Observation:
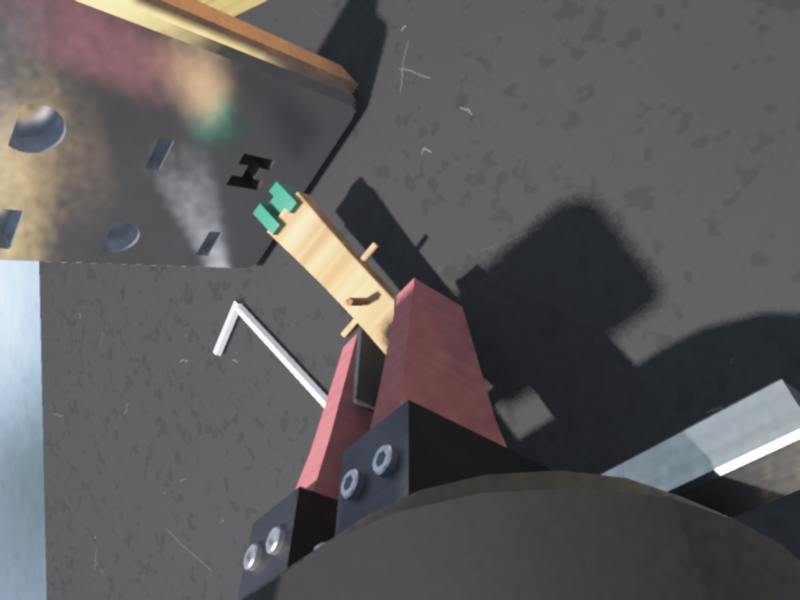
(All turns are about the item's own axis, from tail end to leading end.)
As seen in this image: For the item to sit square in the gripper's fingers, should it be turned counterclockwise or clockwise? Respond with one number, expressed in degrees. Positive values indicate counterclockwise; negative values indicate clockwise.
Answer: +15
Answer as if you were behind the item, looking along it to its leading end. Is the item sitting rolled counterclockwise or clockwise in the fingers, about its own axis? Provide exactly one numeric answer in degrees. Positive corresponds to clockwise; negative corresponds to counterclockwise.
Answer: +15
